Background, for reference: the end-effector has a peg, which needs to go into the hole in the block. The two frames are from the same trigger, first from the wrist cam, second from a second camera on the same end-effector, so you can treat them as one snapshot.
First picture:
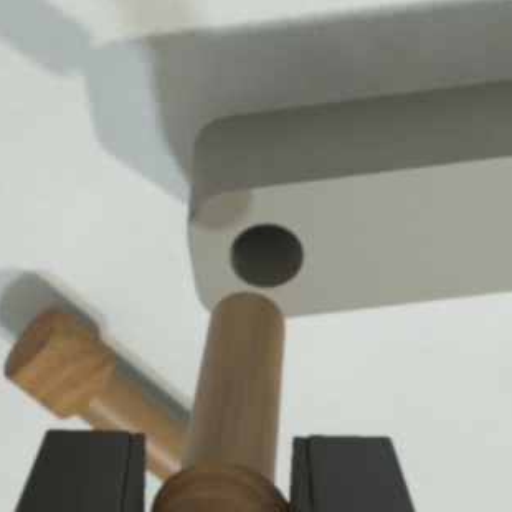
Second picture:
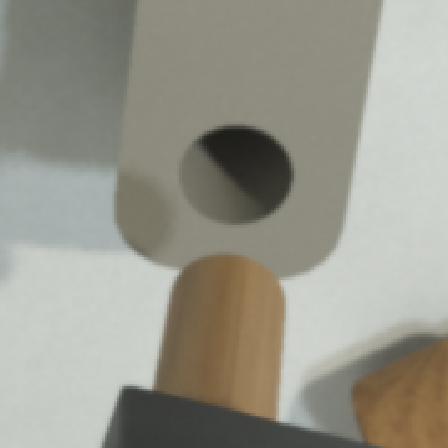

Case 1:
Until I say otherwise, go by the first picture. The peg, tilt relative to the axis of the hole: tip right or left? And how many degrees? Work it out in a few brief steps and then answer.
Tip at [247, 326]
20 mm back along its center line: [233, 434]
If it were straight, that would be at [248, 445]
The difference has a component of 14.9 px left
At about 9.9 px/mm, that's 14.9 / 9.9 = 1.5 mm
Its rear end leans asin(1.5 / 20) = 4° that way, so its tip points right
Final answer: 4 degrees right
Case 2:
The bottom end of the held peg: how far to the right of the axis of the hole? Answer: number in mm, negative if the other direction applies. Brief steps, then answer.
Tip at [247, 326], hole at [266, 256]
Gap along the axis ≈ 15.3 mm
Pushed straight in, it lands at [246, 255]
Its miss has a component of 19.8 px left
Scale that way ≈ 7.59 px/mm
Offset = 19.8 / 7.59 = 2.6 mm
Final answer: -2.6
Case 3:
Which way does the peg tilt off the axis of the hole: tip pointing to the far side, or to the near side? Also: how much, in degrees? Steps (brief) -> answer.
Tip at [247, 326]
20 mm back along its center line: [233, 434]
If it were straight, that would be at [248, 445]
The difference has a component of 10.8 px to the near side
At about 8.03 px/mm, that's 10.8 / 8.03 = 1.3 mm
Its rear end leans asin(1.3 / 20) = 4° that way, so its tip points to the far side
Final answer: 4 degrees to the far side
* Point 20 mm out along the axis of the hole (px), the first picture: [270, 351]
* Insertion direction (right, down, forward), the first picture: [0.00, -0.34, 0.94]
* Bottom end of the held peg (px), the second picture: [227, 302]
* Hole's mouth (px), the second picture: [236, 175]
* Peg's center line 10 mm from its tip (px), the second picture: [216, 388]
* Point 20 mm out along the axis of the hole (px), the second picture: [237, 309]
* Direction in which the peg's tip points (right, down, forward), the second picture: [0.08, -0.39, 0.92]
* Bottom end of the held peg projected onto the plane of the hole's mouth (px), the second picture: [227, 200]
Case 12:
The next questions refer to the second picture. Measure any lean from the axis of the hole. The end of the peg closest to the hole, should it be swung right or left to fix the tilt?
It should be swung left.
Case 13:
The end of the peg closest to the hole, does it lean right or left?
It leans right.
